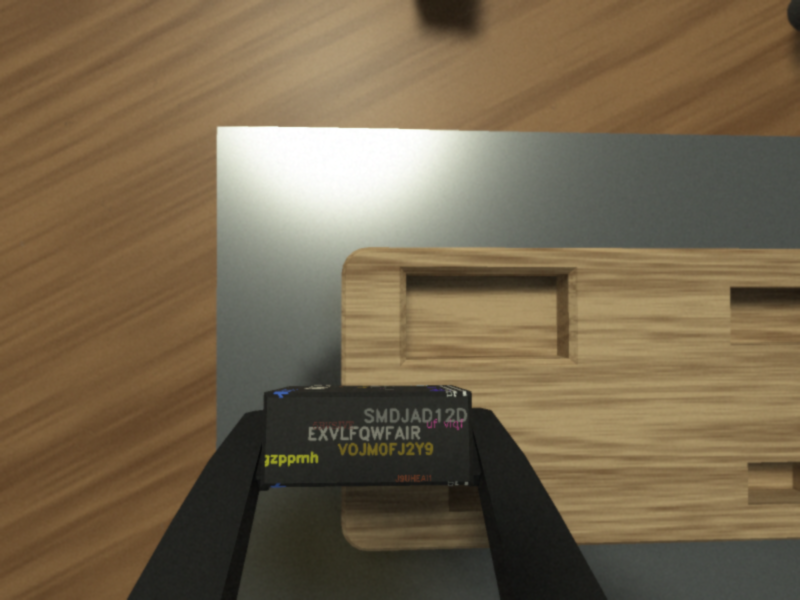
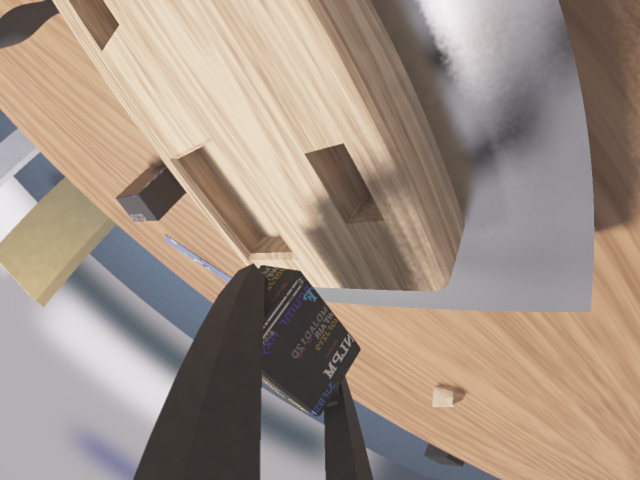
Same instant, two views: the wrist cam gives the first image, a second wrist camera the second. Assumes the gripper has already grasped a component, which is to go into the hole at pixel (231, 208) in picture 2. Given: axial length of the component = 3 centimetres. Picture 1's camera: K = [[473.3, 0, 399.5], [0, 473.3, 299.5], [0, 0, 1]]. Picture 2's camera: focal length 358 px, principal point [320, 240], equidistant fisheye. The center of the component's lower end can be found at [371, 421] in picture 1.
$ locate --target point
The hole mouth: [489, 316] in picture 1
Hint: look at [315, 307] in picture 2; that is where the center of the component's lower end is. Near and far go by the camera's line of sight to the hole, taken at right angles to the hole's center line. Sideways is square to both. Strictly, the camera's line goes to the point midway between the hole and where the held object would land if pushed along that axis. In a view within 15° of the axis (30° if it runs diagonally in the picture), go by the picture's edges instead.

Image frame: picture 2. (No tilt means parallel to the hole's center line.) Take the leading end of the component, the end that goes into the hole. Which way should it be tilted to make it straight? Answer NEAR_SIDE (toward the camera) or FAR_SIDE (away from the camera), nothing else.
FAR_SIDE

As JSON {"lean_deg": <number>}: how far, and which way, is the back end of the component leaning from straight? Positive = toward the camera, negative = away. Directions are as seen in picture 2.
{"lean_deg": -6}

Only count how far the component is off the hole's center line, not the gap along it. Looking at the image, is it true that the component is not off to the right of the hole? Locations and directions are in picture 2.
No

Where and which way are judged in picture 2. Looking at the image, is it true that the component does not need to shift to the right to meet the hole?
Yes

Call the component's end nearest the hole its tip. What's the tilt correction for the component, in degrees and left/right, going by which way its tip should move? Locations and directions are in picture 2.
3° left

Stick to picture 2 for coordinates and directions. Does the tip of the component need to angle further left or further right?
Further left
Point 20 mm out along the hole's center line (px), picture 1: [507, 318]
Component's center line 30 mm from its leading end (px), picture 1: [368, 438]
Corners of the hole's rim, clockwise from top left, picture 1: [406, 273], [571, 273], [571, 359], [406, 360]
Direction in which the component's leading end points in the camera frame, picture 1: [-0.03, 0.13, 0.99]
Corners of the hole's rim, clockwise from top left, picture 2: [173, 162], [210, 144], [291, 255], [248, 256]
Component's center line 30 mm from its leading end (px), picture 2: [264, 380]
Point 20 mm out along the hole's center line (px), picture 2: [198, 246]
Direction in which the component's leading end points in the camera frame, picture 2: [0.52, -0.71, 0.48]
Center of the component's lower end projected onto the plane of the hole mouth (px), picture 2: [333, 274]
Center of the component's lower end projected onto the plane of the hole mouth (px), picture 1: [372, 408]
